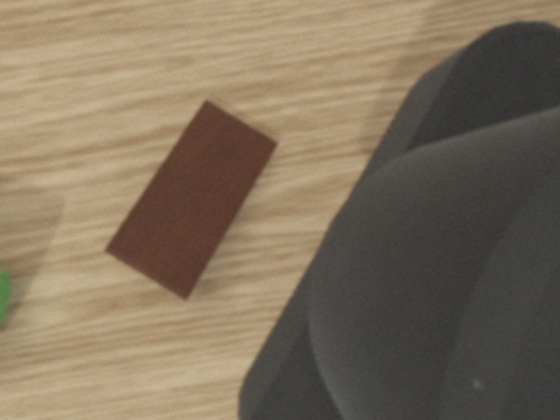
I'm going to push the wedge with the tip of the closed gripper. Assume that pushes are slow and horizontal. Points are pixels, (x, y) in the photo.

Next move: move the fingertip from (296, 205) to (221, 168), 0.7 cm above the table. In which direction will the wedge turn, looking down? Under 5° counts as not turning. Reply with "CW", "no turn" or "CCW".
CCW
